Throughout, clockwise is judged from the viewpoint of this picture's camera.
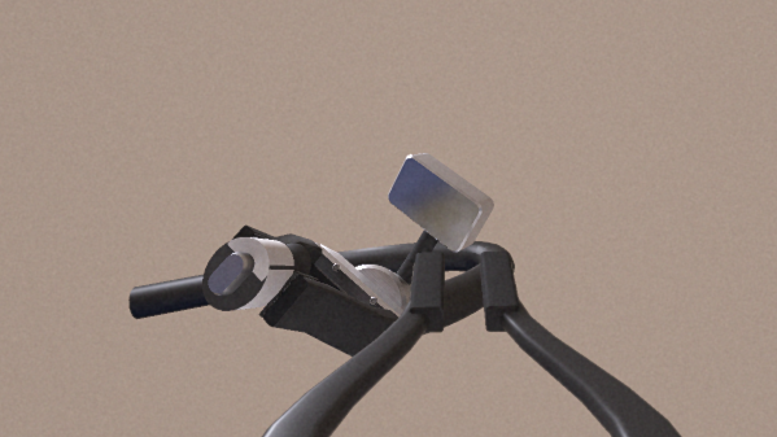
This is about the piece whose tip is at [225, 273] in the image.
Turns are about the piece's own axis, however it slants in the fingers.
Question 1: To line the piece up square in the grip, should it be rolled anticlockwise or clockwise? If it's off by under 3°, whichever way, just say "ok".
Anticlockwise
